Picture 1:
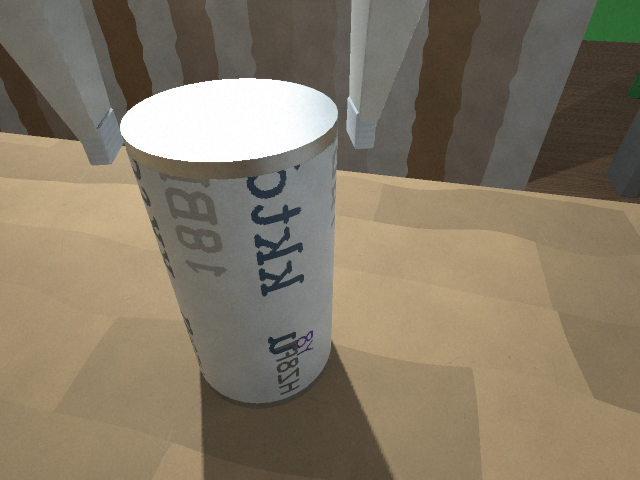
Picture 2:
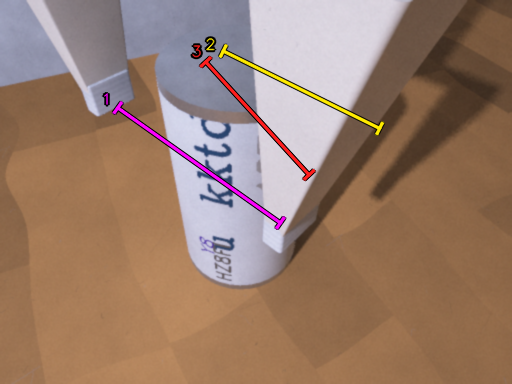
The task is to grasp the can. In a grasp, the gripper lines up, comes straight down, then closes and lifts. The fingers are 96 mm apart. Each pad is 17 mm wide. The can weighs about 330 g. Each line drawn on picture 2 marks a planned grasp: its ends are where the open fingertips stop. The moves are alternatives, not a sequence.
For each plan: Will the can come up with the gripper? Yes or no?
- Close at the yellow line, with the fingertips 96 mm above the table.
No
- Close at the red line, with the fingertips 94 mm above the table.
Yes
